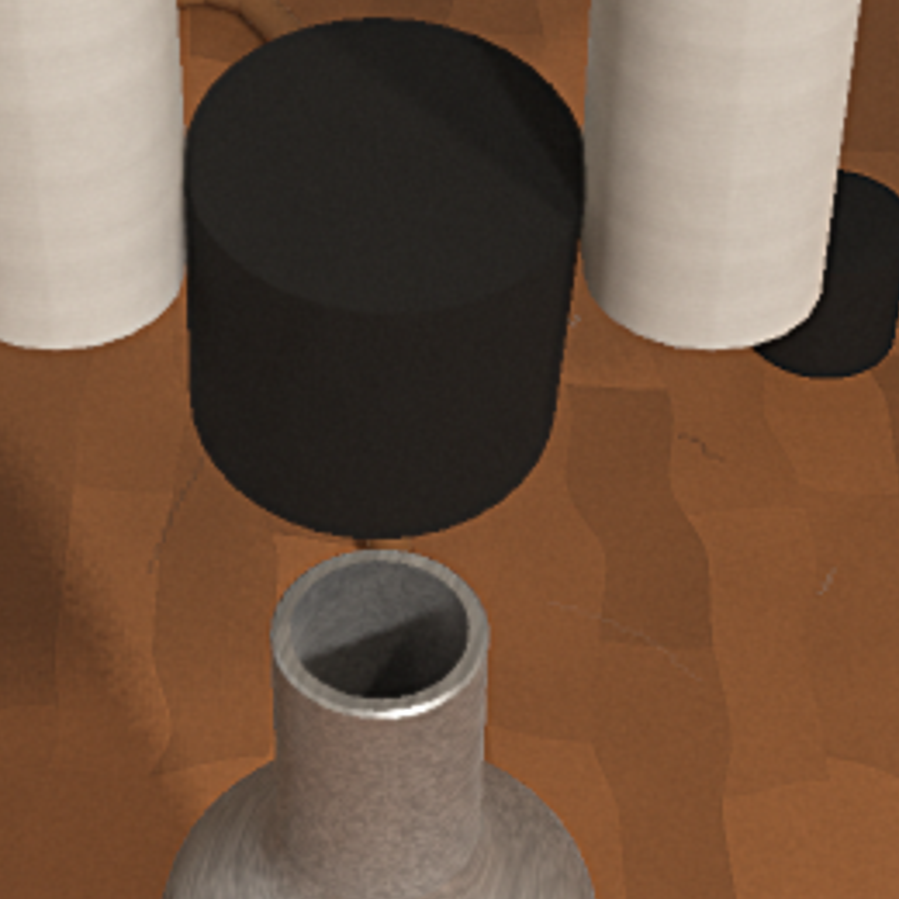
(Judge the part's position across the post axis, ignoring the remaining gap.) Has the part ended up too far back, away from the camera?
Yes
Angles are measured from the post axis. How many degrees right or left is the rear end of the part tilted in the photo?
2° right.
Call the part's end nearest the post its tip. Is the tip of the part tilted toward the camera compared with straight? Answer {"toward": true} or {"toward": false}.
{"toward": false}
